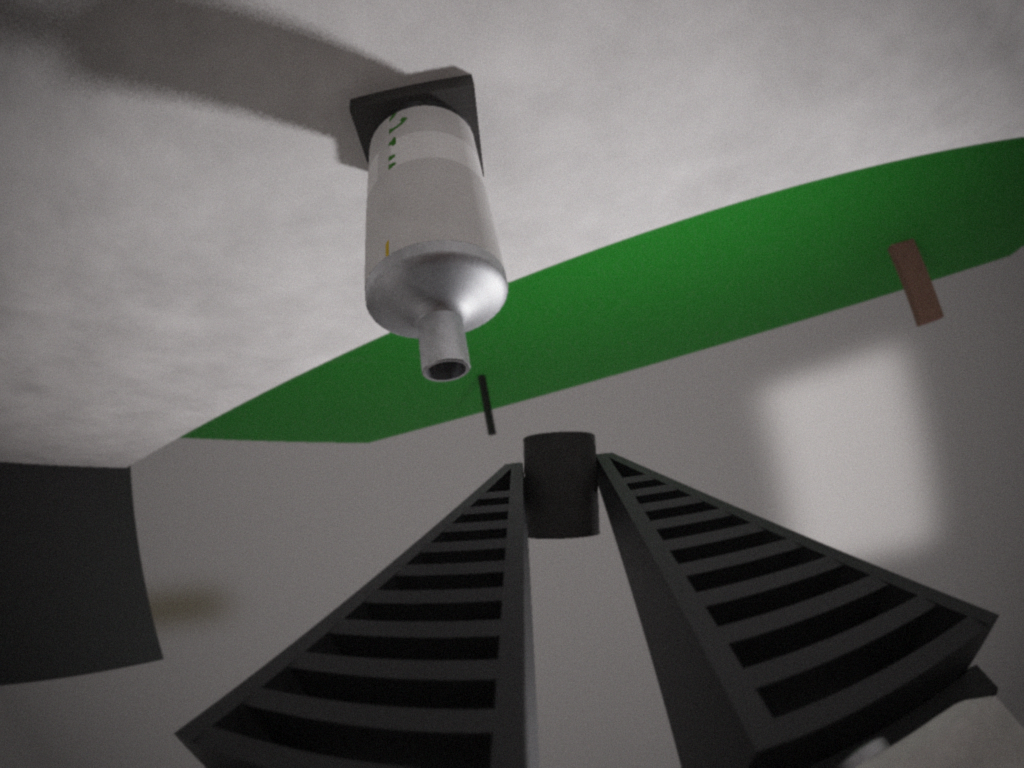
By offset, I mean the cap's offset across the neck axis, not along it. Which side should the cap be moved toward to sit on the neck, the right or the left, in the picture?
left
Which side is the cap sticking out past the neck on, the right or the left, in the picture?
right
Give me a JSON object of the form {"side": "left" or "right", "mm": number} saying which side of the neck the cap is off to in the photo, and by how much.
{"side": "right", "mm": 23.9}
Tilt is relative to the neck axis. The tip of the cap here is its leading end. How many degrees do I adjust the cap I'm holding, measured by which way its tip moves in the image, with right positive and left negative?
-9.4°
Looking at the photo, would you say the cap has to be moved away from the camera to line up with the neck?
No
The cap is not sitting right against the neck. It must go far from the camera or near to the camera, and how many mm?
Near to the camera, by 15.8 mm.
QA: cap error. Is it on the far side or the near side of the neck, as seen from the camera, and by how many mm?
Far side, 15.8 mm
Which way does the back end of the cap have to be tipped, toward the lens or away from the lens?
Toward the lens
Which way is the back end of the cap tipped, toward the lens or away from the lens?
Away from the lens
